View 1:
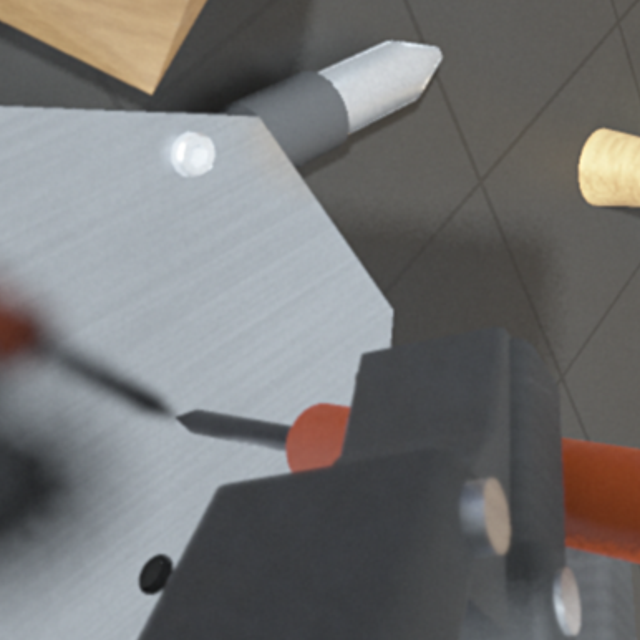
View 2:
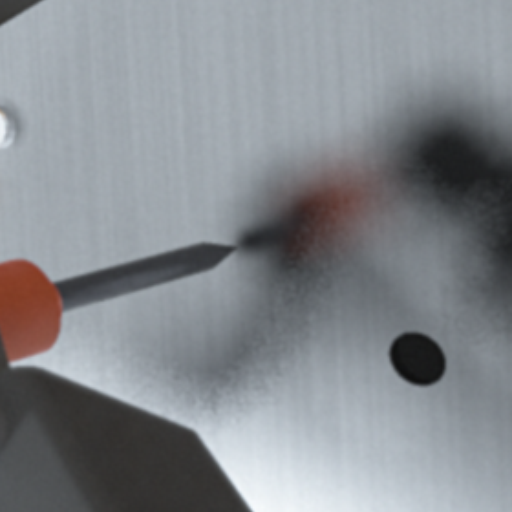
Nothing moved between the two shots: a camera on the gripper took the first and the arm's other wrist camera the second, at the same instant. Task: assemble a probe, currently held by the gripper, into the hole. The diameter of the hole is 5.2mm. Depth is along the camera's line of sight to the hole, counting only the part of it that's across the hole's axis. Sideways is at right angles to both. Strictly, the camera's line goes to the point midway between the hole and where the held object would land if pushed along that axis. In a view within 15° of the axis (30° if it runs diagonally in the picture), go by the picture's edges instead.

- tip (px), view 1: [177, 417]
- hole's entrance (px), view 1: [156, 574]
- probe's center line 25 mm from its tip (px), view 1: [300, 441]
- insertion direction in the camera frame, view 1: [-0.79, -0.14, 0.60]
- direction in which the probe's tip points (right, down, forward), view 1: [-0.72, 0.02, 0.69]
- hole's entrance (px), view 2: [417, 359]
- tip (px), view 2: [235, 248]
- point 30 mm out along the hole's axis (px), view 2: [260, 446]
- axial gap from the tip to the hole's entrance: 0.2 mm
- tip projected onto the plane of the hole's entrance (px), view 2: [236, 247]
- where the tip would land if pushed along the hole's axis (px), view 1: [176, 417]

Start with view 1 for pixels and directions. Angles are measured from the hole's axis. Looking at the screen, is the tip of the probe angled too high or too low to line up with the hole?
Too low

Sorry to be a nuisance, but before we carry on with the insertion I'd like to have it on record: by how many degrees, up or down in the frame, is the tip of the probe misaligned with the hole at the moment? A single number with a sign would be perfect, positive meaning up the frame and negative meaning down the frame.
-5°

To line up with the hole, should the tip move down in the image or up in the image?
down

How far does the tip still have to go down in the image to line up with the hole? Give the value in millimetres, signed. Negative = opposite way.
17.6

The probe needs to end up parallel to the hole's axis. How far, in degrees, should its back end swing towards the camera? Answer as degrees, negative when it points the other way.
-10

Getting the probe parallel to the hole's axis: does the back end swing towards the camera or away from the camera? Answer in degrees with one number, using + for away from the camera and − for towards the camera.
10

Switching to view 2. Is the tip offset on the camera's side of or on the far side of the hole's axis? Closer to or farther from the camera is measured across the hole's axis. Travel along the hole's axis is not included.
far side

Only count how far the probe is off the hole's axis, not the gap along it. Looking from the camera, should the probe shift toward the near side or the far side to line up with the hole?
Near side
